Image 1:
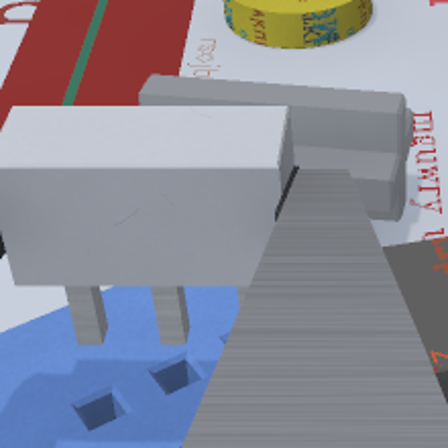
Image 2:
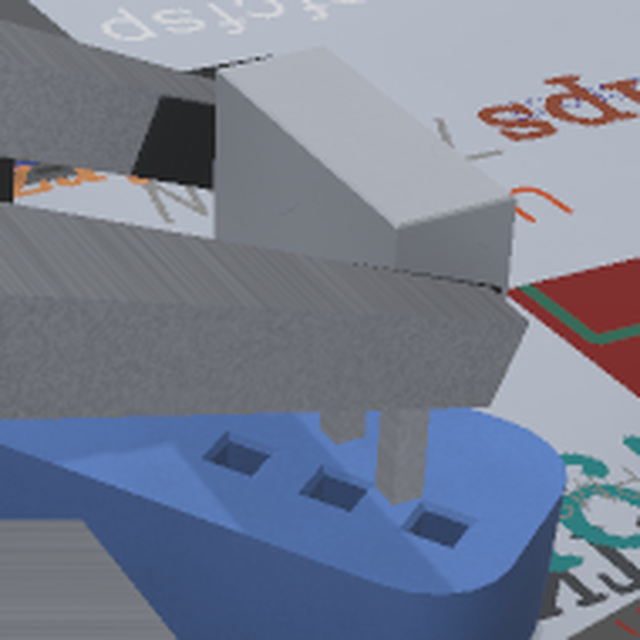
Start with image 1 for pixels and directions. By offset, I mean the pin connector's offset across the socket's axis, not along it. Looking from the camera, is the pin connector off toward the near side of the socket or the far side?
Near side
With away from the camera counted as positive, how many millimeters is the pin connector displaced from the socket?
-1 mm
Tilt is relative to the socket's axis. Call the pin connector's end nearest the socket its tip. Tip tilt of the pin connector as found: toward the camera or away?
As found, the tip is tilted 4° away from the camera.
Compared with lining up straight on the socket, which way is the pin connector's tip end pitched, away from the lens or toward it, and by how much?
Away from the lens, 4°
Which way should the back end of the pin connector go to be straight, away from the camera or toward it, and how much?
Away from the camera, 4 degrees.
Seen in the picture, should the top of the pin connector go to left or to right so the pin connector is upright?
right
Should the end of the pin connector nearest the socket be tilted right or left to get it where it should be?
left
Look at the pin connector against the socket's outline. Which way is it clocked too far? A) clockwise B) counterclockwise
A
